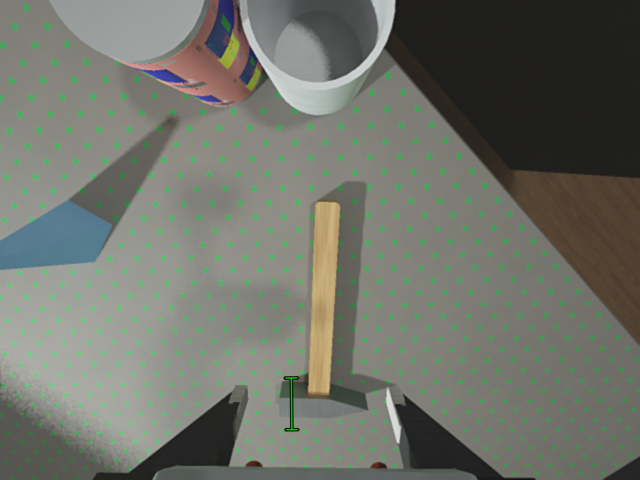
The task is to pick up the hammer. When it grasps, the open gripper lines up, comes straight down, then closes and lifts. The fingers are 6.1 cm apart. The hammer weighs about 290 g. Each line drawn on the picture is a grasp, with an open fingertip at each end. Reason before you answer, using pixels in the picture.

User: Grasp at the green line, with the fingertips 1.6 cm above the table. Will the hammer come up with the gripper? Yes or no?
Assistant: Open fingertips: (291, 429) and (291, 378)
Way in: clear.
The fingers overlap it by 0.5 cm from their tips.
Width at the pads: 2.1 cm
Once gripped, the pads press on it head-on.
Weight: about 290 g
Center of mass: (316, 388), 2.7 cm horizontally from the middle of where it's gripped
The pads can hold that.
Answer: Yes
